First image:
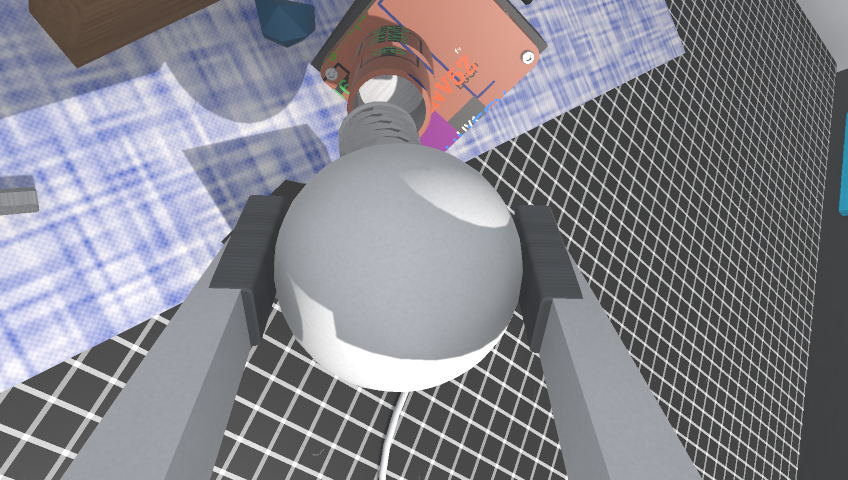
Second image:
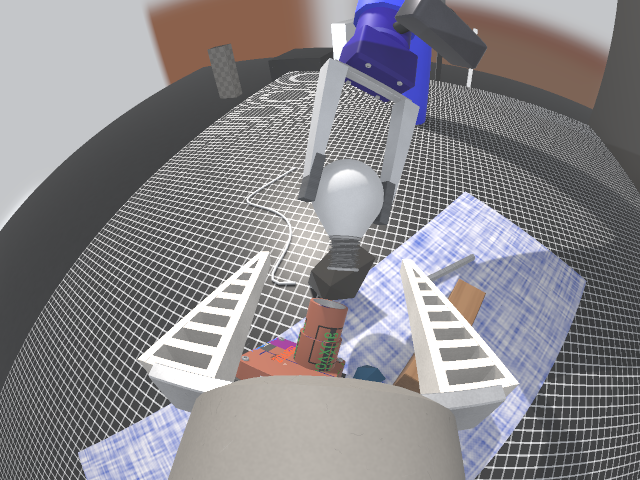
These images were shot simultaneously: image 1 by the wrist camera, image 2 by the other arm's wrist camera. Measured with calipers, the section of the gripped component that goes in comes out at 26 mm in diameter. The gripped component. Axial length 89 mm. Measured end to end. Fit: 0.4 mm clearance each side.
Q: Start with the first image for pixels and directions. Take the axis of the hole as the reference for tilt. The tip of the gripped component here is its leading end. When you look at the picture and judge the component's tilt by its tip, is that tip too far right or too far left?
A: The tip is too far left.
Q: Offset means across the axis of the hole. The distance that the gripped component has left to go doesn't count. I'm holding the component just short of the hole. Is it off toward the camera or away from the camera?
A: It's off toward the camera.
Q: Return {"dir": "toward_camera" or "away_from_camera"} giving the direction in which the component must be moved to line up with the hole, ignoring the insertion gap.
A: {"dir": "away_from_camera"}
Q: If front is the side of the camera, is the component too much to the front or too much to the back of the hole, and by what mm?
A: Too much to the front, 2.7 mm.
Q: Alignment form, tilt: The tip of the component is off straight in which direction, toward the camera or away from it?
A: The tip is off straight by 6° toward the camera.
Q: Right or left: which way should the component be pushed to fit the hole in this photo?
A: It should be pushed to the right.
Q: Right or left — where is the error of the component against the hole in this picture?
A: Left
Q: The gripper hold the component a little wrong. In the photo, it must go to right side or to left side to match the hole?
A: Right side
